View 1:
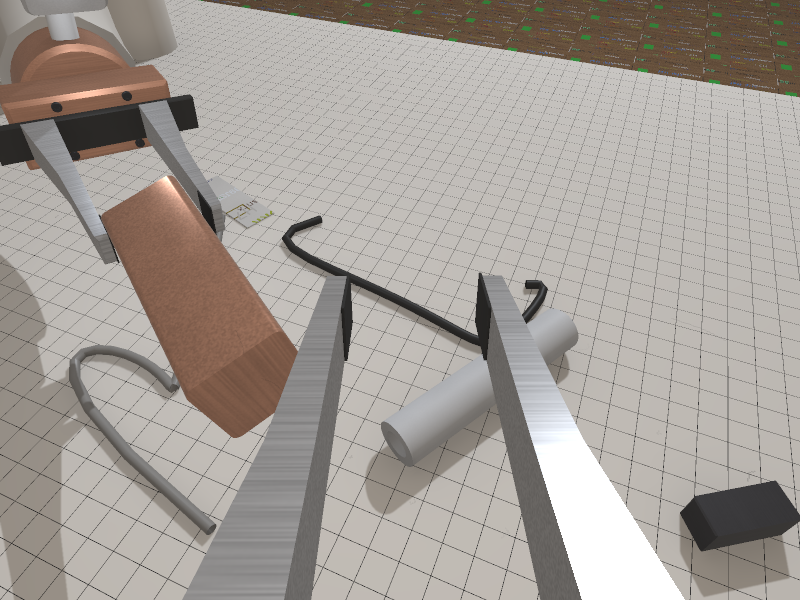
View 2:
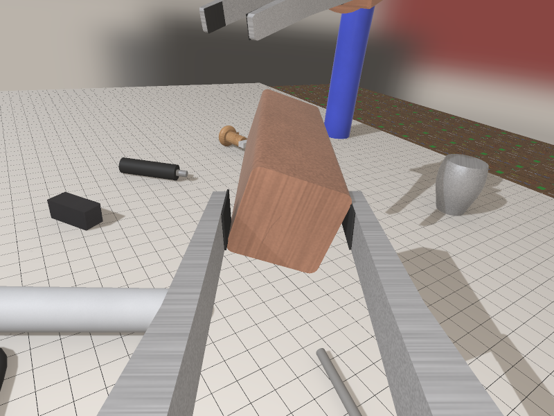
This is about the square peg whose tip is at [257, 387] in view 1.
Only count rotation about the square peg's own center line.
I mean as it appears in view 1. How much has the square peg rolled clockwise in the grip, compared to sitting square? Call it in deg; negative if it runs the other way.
-20

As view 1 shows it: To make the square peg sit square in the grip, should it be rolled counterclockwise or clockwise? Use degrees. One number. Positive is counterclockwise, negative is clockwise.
-20

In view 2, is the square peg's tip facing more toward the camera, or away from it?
Away

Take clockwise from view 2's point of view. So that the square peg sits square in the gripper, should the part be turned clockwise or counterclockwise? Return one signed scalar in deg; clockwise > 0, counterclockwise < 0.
-20
